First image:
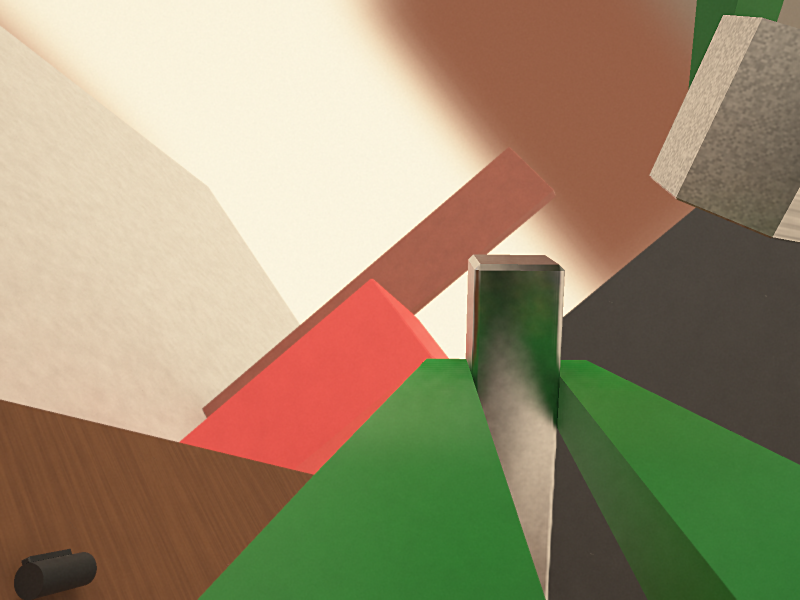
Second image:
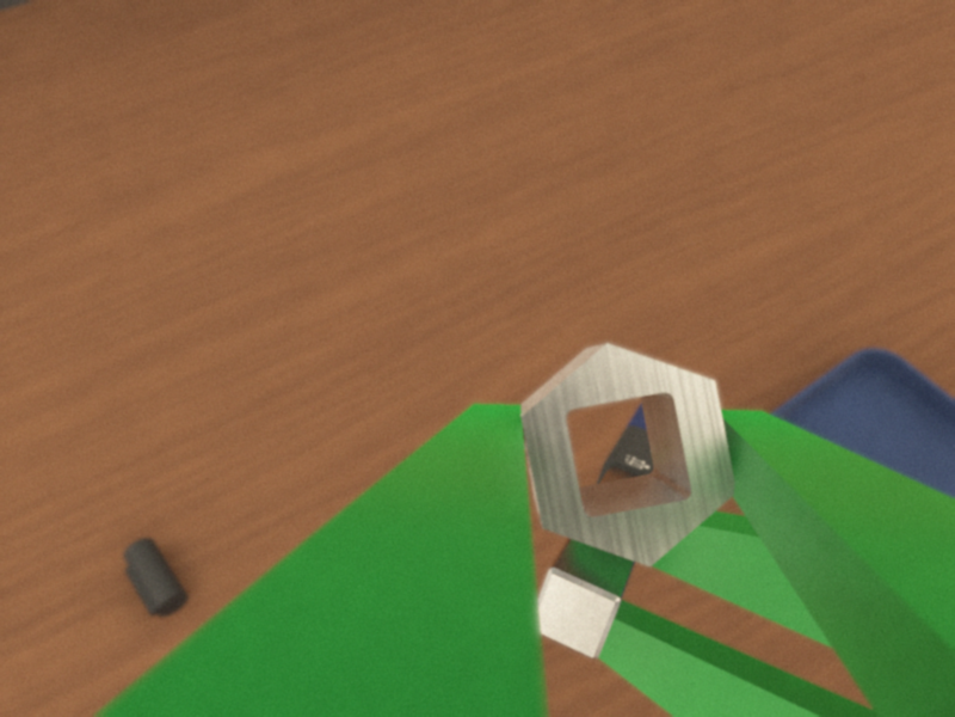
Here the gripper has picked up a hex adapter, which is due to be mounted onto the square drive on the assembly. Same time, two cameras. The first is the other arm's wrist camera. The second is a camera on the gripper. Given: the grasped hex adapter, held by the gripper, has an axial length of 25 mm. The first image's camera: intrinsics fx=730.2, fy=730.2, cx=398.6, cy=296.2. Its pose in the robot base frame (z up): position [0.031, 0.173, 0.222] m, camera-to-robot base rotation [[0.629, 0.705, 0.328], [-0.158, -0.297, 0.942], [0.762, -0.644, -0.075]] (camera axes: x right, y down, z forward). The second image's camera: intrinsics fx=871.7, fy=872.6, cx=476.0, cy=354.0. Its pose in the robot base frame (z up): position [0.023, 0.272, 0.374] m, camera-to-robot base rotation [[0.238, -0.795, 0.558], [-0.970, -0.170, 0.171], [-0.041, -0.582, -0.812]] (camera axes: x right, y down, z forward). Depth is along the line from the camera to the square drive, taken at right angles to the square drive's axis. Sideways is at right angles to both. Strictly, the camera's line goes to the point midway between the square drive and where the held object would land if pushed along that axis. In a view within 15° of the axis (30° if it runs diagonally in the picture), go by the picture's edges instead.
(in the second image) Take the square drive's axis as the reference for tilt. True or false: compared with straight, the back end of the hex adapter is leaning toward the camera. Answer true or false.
true
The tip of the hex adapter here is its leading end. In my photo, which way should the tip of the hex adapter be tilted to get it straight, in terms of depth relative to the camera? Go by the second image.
Toward the camera
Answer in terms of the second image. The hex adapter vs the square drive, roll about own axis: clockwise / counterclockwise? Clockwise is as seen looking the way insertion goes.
Counterclockwise
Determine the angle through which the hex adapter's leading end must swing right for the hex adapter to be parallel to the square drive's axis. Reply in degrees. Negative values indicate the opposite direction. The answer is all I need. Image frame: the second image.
10
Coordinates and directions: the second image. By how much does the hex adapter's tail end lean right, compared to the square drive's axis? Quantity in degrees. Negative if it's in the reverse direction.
10
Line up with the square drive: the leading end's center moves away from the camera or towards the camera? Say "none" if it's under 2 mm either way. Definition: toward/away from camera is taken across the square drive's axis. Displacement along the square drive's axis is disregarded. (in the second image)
Away
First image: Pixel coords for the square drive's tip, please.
(514, 259)
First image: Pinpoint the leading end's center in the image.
(732, 211)
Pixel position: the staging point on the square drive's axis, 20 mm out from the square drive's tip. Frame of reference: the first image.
(519, 119)
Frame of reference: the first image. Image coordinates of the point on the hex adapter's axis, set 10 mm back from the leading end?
(765, 148)
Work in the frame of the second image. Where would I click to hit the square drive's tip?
(572, 615)
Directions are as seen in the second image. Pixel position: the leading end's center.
(603, 437)
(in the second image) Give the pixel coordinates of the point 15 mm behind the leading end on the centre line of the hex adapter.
(617, 446)
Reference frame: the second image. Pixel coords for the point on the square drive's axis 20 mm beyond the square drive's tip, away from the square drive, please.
(541, 680)
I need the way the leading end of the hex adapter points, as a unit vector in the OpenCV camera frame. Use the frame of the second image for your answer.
[0.03, 0.02, 1.00]
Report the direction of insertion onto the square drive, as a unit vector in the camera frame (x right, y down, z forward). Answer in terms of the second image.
[0.33, -0.19, 0.93]
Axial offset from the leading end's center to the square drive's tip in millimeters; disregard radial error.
7.1 mm
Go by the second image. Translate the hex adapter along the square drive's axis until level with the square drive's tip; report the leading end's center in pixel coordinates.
(611, 425)
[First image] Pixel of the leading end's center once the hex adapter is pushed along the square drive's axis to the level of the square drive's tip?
(728, 257)
